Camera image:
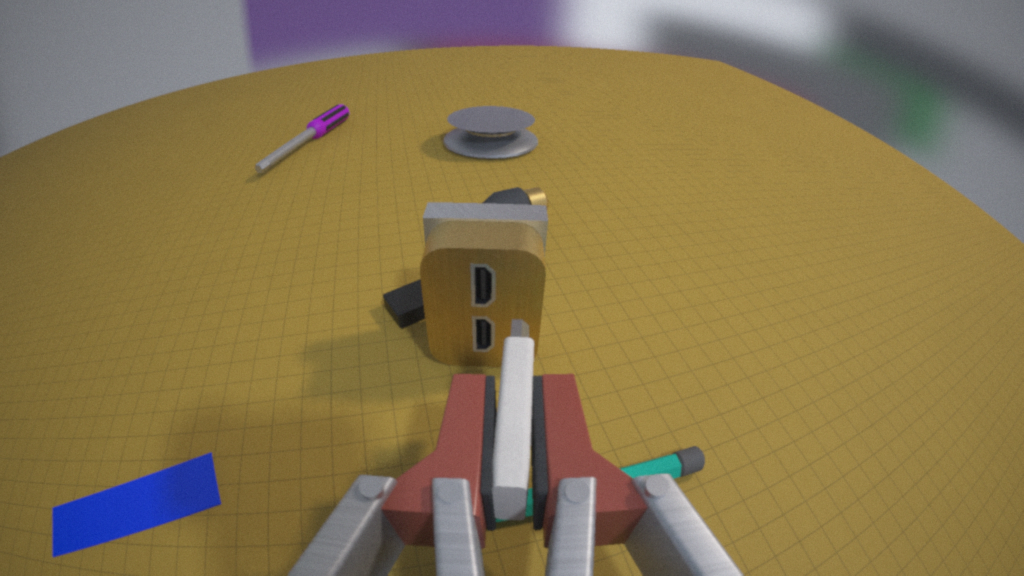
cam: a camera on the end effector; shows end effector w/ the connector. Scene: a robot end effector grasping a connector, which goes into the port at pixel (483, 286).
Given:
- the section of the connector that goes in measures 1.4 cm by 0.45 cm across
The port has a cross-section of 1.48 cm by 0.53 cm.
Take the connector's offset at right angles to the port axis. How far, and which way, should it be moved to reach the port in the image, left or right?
11 mm left
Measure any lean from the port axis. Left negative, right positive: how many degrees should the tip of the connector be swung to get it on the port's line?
-3°
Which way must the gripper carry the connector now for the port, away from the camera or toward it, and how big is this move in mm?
Toward the camera, 1 mm.
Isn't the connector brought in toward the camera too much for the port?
No
